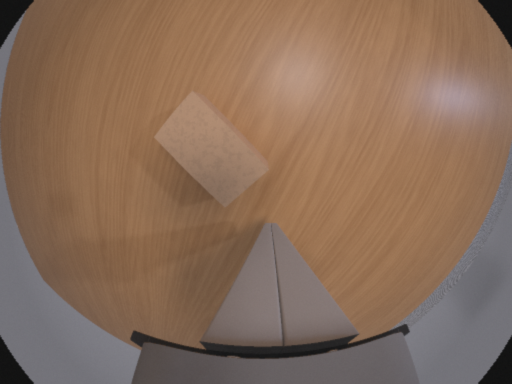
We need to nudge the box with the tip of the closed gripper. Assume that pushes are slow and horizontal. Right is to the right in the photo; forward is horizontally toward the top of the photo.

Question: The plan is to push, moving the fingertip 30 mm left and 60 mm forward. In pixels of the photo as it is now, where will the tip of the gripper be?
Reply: [227, 153]

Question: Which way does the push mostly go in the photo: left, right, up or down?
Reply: up

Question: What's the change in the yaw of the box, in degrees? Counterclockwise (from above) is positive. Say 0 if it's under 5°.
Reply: 15
